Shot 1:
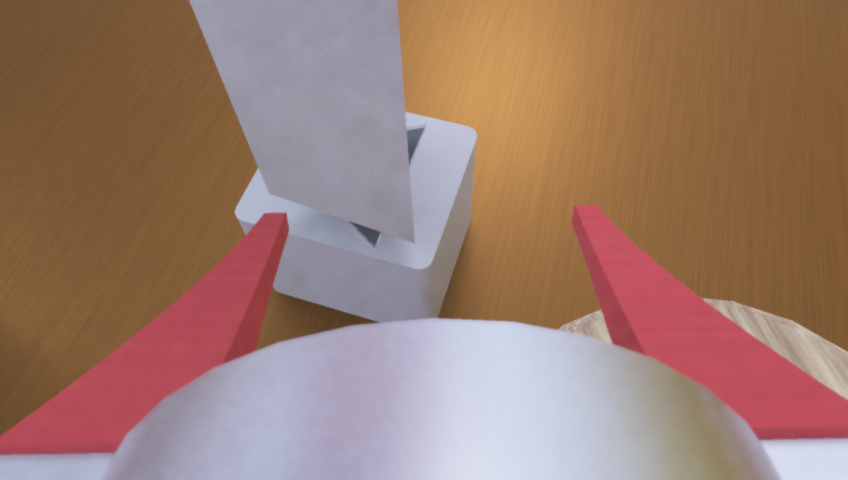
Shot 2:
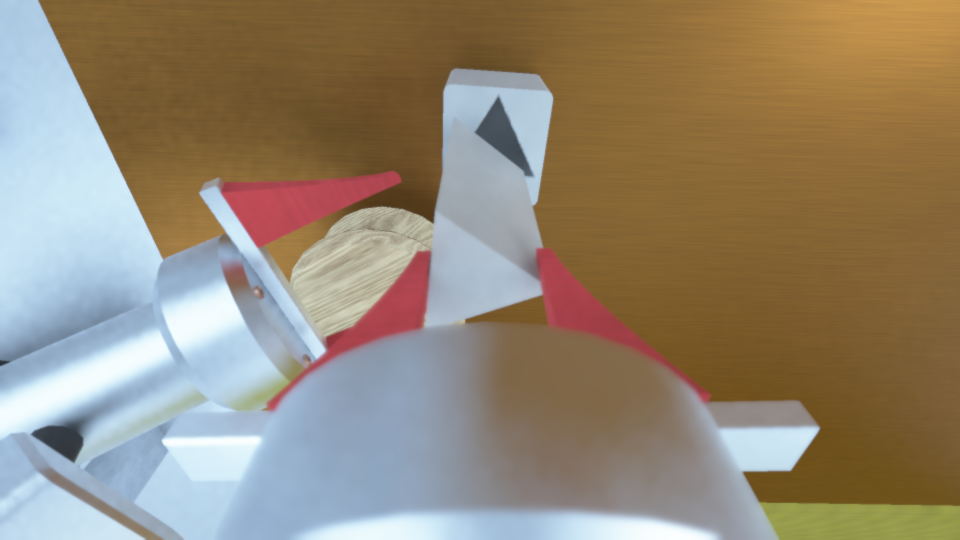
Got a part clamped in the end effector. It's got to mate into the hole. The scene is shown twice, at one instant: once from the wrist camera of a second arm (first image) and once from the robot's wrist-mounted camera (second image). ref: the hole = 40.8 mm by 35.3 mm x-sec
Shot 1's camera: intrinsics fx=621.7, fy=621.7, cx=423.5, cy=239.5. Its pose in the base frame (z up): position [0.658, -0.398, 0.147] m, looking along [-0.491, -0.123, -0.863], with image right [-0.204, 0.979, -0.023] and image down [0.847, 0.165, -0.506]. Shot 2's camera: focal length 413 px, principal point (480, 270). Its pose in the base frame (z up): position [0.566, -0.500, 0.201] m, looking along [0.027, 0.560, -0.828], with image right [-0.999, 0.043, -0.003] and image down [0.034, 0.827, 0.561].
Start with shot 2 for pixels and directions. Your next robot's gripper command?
Turn the part 26° clockwise, as seen from its rear end. Move the part 9 mm right and 4 mm towards the camera. Then slide it straight in.

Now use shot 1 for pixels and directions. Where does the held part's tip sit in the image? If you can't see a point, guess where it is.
(359, 182)

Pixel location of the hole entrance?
(359, 171)

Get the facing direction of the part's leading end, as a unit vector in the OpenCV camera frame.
[0.02, 0.51, 0.86]

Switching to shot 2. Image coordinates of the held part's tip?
(474, 164)

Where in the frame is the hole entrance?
(493, 150)

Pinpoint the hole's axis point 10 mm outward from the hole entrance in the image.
(494, 157)

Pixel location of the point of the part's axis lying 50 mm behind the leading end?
(473, 213)

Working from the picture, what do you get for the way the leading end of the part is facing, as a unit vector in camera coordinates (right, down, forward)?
[0.00, -0.56, 0.83]

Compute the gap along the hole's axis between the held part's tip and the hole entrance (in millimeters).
8 mm

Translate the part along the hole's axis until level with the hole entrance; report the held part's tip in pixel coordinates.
(474, 158)

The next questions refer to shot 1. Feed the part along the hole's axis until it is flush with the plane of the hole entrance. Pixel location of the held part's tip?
(363, 201)

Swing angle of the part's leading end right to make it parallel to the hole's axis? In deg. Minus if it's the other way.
0

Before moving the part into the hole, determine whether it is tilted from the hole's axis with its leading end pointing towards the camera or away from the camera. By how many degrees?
0°

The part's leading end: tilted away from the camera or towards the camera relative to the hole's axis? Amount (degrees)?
0°
